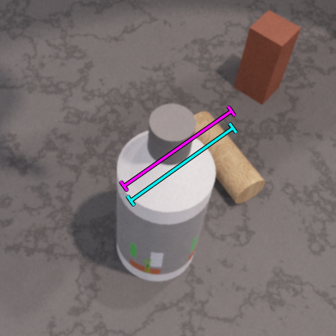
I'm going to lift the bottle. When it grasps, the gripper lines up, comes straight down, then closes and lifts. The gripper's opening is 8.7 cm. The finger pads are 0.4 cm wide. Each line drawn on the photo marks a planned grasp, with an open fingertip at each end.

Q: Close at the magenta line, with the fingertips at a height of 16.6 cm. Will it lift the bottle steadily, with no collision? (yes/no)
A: no
